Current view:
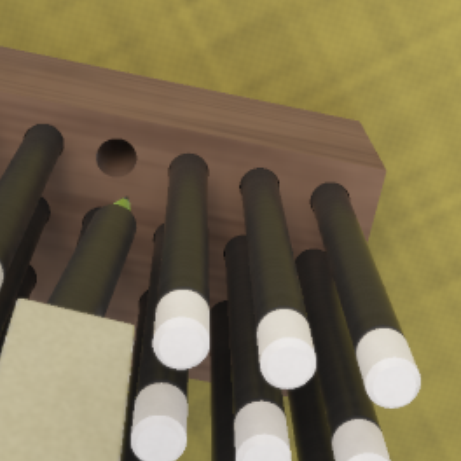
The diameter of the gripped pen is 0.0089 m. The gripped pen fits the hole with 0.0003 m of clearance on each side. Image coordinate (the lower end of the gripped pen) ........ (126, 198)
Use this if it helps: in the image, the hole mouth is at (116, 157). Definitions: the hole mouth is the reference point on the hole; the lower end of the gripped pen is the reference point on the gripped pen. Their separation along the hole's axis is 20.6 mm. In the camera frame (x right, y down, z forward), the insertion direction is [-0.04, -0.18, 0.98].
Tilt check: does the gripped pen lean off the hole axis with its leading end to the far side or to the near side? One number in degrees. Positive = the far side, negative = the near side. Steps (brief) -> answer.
Leading end at (126, 198)
50 mm back along its center line: (82, 294)
If it were straight, that would be at (101, 319)
The difference has a component of 19.3 px to the near side
At about 5.83 px/mm, that's 19.3 / 5.83 = 3.3 mm
Its tail end leans asin(3.3 / 50) = 4° that way, so its leading end points to the far side
Answer: 4
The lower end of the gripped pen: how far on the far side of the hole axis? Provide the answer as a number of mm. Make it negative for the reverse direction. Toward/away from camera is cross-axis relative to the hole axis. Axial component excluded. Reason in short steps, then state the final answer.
Leading end at (126, 198), hole at (116, 157)
Gap along the axis ≈ 20.6 mm
Pushed straight in, it lands at (133, 164)
Its miss has a component of 2.4 px to the far side
Scale that way ≈ 4.08 px/mm
Offset = 2.4 / 4.08 = 0.6 mm
Answer: 0.6
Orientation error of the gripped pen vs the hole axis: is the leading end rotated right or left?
right
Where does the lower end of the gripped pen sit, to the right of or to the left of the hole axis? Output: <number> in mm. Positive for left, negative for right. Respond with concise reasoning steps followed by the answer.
Leading end at (126, 198), hole at (116, 157)
Gap along the axis ≈ 20.6 mm
Pushed straight in, it lands at (133, 164)
Its miss has a component of 18.2 px right
Scale that way ≈ 4.29 px/mm
Offset = 18.2 / 4.29 = 4.2 mm
Answer: -4.2
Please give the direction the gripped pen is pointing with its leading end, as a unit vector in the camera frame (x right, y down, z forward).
[0.02, -0.10, 0.99]
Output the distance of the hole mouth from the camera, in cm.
22.2 cm
